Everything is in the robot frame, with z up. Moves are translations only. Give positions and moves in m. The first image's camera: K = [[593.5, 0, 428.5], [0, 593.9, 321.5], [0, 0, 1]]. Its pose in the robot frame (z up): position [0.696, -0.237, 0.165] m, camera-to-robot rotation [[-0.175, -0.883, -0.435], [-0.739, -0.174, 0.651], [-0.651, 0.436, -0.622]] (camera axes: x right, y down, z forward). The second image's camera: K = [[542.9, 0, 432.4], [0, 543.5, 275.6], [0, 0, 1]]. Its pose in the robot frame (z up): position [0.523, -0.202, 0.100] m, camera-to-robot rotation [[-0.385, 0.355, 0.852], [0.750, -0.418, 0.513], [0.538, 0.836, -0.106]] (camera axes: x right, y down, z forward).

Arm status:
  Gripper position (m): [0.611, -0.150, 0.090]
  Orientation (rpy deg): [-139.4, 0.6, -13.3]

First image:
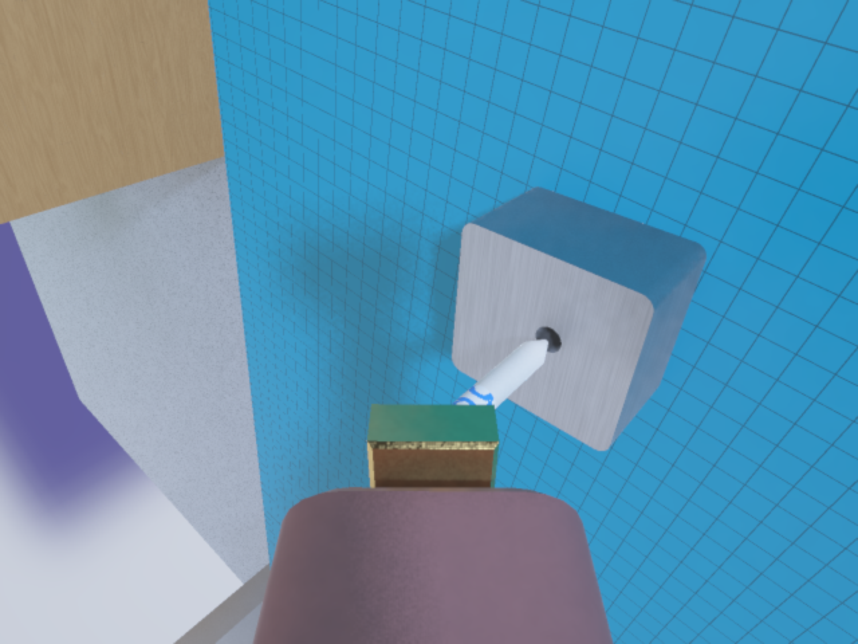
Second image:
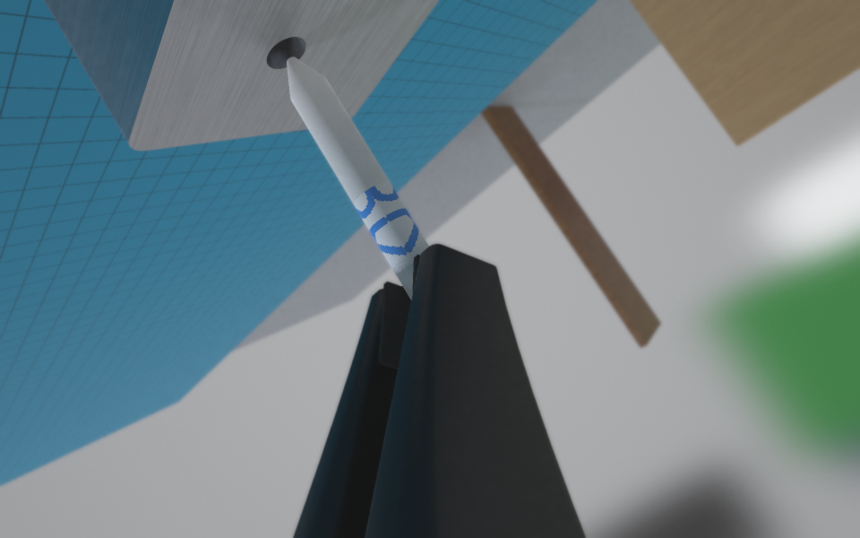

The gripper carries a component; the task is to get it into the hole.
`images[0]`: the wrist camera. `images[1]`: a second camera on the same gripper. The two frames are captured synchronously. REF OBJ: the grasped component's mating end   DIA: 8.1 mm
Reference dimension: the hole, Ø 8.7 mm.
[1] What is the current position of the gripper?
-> [0.611, -0.150, 0.090]
